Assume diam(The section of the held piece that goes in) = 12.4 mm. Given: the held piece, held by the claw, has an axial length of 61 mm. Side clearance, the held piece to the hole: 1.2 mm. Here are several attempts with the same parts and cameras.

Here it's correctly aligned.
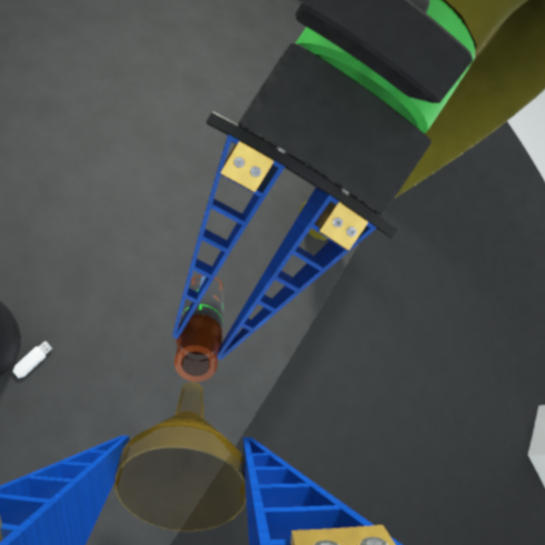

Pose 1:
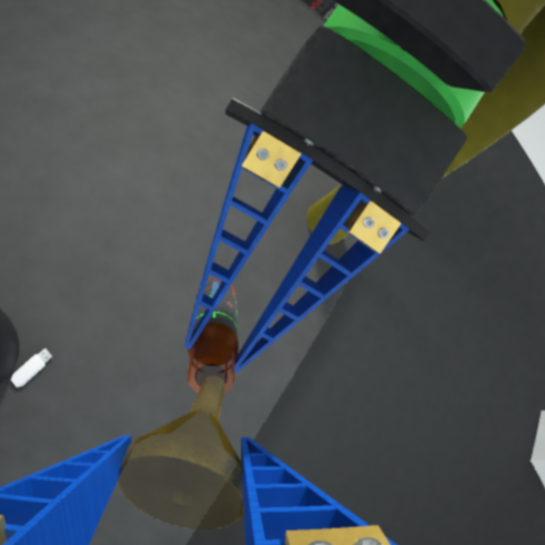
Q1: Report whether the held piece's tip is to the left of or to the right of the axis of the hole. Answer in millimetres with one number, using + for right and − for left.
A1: +2
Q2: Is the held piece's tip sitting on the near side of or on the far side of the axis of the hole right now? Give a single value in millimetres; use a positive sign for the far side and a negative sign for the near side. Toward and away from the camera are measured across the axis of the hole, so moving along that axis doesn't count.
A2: +1
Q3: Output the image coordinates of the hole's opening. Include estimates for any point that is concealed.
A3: (211, 377)
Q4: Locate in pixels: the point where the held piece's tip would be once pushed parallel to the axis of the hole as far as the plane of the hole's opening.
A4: (214, 379)

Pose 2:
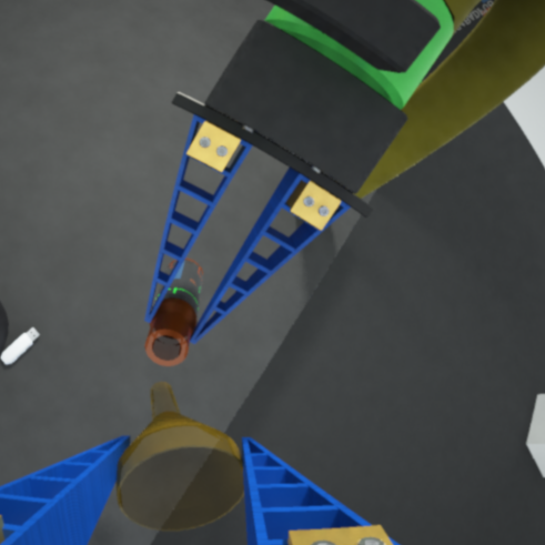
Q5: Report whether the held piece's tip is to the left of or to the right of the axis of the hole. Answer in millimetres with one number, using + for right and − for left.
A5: +2
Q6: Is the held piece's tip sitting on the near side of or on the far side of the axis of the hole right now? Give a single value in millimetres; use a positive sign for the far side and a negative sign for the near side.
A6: +7
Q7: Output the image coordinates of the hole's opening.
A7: (166, 348)
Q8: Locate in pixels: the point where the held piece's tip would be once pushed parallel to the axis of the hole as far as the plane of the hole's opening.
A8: (167, 360)

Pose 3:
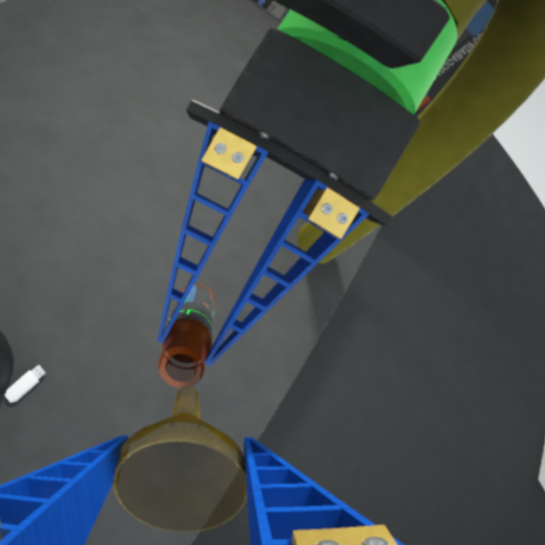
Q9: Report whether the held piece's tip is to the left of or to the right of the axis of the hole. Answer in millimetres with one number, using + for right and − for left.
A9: +5
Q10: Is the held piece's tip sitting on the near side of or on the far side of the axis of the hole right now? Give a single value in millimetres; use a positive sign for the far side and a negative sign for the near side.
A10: +9
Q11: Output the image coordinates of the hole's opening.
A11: (181, 368)
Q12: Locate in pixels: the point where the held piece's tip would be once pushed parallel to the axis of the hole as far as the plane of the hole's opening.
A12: (189, 386)

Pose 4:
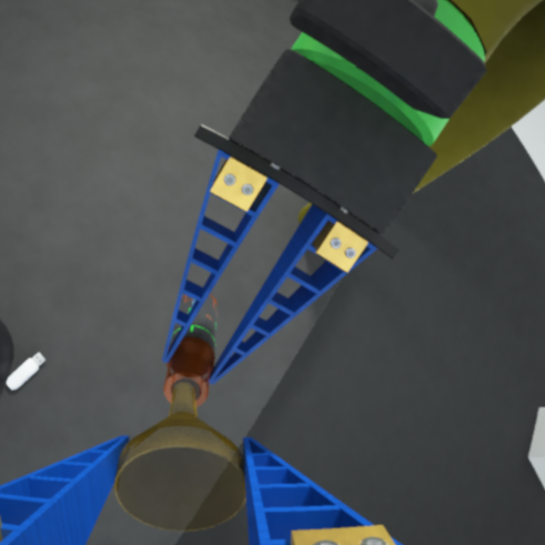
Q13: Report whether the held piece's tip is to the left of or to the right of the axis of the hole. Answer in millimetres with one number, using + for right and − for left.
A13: -1
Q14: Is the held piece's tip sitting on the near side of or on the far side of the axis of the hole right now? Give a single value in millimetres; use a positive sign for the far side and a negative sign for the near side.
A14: -6
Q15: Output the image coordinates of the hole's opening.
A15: (185, 391)
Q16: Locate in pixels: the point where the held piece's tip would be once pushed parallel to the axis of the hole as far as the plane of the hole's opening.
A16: (185, 381)

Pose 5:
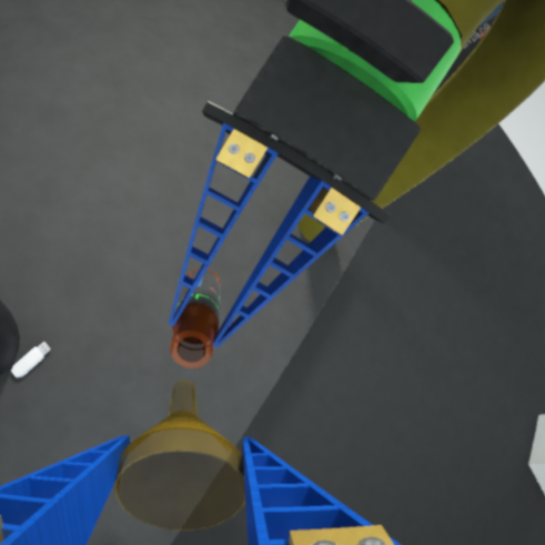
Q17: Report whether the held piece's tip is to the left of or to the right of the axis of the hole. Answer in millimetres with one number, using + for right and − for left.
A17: -1
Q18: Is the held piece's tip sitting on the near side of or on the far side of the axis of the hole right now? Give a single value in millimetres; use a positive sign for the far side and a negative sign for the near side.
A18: +6
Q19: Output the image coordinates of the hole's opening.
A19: (191, 349)
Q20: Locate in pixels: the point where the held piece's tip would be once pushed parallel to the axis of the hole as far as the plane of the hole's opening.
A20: (188, 359)

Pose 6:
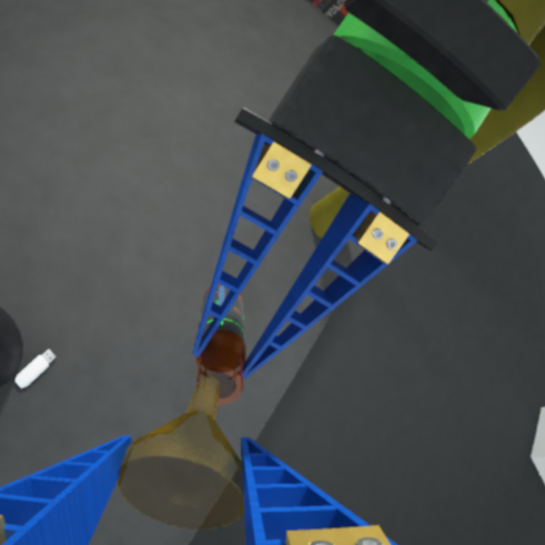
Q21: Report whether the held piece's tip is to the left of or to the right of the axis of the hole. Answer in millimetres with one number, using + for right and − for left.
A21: -5
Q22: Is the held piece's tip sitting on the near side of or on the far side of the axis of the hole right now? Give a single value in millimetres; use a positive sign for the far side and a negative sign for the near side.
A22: -3
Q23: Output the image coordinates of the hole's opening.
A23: (219, 385)
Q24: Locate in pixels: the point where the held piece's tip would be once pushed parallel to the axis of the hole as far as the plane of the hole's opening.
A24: (209, 380)

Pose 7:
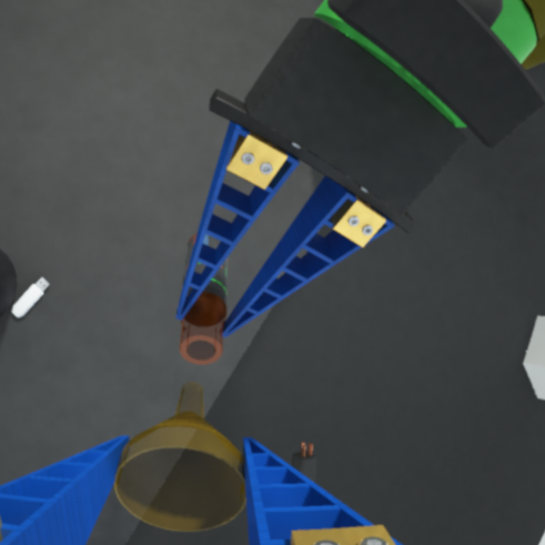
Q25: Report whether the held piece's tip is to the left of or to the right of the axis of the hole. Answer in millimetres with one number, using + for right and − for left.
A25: -3
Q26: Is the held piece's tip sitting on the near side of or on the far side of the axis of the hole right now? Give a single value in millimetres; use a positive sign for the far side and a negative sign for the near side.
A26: -2
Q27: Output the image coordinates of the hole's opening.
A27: (201, 350)
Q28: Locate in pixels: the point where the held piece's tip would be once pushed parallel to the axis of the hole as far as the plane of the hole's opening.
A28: (195, 346)
